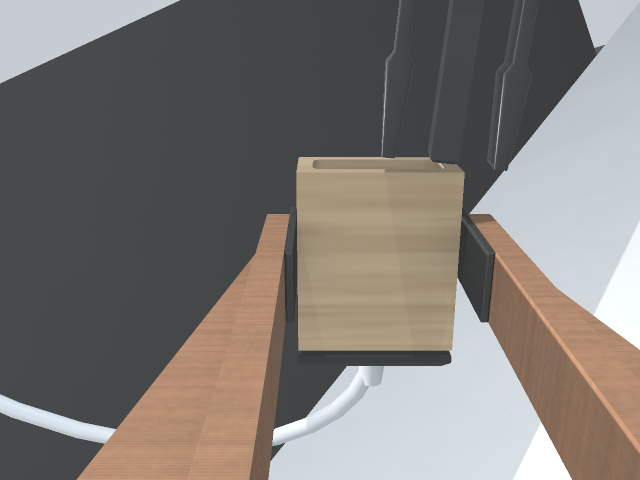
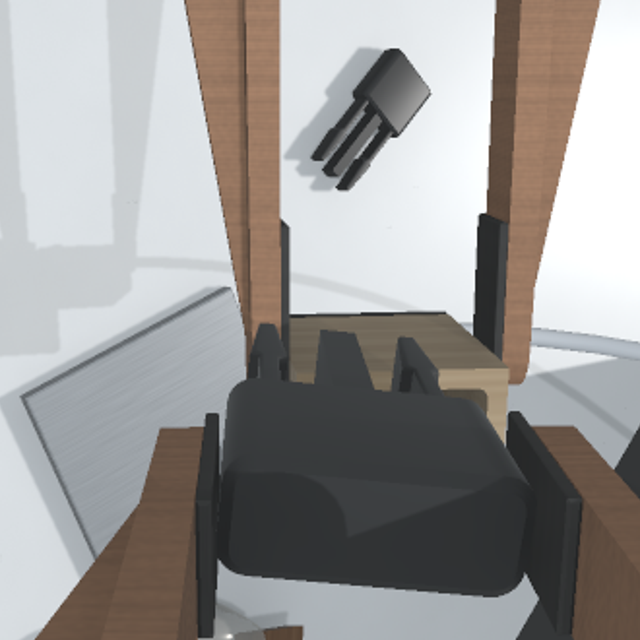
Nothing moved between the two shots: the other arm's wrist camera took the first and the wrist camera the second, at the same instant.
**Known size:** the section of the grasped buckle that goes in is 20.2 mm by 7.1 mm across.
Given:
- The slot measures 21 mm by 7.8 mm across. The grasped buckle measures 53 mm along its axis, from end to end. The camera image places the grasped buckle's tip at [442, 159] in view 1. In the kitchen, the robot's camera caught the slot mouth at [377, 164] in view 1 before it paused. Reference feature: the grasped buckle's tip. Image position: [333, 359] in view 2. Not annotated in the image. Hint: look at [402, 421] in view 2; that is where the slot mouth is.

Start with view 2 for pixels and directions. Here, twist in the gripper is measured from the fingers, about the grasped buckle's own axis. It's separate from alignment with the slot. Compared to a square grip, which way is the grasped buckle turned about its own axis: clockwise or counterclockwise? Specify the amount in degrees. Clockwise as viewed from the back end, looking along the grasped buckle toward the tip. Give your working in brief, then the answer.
Across its tip, its midline runs from [256, 352] to [411, 367]
Square in the fingers, that would run from [255, 360] to [411, 359]
So it's rolled about 6° clockwise
Answer: clockwise, 6 degrees

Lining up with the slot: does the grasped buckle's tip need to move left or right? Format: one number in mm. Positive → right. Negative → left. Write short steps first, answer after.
Tip at [333, 359], slot at [402, 421]
Gap along the axis ≈ 2.4 mm
Pushed straight in, it lands at [330, 354]
Its miss has a component of 73.2 px left
Scale that way ≈ 8.24 px/mm
Offset = 73.2 / 8.24 = 8.9 mm
Answer: 8.9

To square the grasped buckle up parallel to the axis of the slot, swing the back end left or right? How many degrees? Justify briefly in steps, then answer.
Tip at [333, 359]
50 mm back along its center line: [373, 517]
If it were straight, that would be at [430, 517]
The difference has a component of 56.5 px left
At about 12.56 px/mm, that's 56.5 / 12.56 = 4.5 mm
Its back end leans asin(4.5 / 50) = 5° that way, so its tip points right
Answer: right, 5 degrees

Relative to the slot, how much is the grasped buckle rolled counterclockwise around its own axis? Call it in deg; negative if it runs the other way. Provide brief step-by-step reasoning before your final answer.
Across its tip, its midline runs from [256, 352] to [411, 367]
Matched to the slot, that would run from [255, 360] to [411, 359]
So it's rolled about 6° clockwise
Answer: -6

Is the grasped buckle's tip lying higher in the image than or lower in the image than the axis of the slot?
higher

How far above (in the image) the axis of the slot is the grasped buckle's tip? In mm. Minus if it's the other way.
8.6
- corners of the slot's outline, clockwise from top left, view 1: [312, 159], [437, 159], [445, 169], [312, 169]
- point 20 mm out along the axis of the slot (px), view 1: [380, 35]
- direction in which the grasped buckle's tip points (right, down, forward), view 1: [-0.09, 0.95, 0.31]
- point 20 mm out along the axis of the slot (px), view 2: [440, 477]
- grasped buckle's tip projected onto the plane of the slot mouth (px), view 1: [441, 175]
